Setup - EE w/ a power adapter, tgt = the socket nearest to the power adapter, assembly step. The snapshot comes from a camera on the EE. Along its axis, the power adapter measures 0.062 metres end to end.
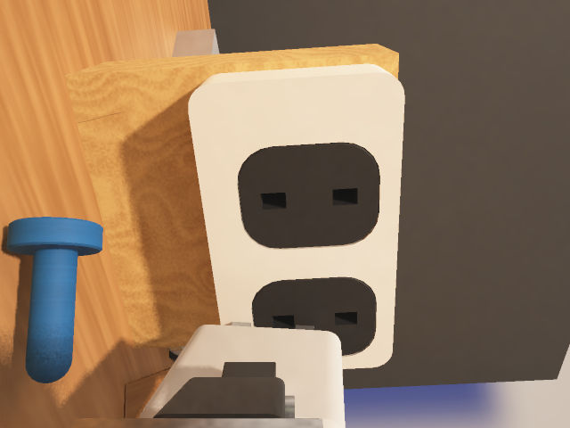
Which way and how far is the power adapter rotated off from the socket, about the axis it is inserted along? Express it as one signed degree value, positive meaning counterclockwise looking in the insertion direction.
-4°
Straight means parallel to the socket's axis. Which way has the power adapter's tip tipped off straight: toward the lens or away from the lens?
Away from the lens, by 14°.
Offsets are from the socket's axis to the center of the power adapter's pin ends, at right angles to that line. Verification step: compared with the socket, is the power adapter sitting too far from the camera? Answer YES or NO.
YES
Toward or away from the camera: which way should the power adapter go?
Toward the camera
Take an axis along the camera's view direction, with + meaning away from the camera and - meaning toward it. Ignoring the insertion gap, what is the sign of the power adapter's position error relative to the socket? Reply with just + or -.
+
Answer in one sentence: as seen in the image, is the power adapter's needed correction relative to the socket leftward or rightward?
Its needed correction is rightward.
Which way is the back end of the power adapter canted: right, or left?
It's canted left.
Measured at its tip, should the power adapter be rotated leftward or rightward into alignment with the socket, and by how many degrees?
Leftward, 5°
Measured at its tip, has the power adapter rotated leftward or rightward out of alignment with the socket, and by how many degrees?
Rightward, 5°
